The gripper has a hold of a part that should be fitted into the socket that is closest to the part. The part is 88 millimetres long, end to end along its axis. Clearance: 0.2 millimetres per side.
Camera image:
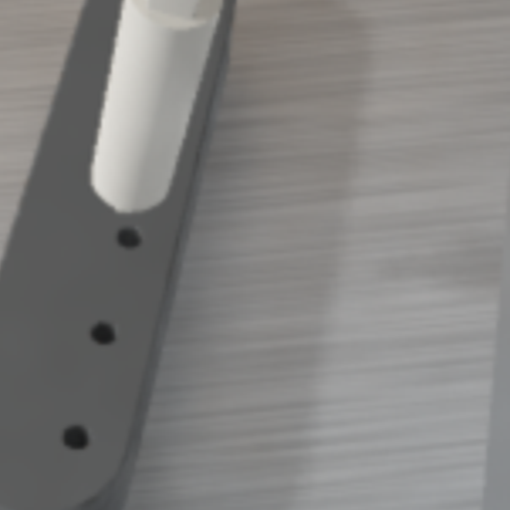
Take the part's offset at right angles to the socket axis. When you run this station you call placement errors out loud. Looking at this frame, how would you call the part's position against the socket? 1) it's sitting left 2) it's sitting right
1

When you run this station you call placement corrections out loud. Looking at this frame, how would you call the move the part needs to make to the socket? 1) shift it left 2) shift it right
2

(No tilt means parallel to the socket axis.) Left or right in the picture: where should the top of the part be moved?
Left

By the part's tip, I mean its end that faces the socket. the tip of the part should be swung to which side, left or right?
right

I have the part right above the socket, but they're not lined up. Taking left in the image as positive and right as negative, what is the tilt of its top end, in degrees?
-6°

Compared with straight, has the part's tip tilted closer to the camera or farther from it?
Farther from the camera.

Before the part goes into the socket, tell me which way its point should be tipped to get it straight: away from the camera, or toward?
Toward
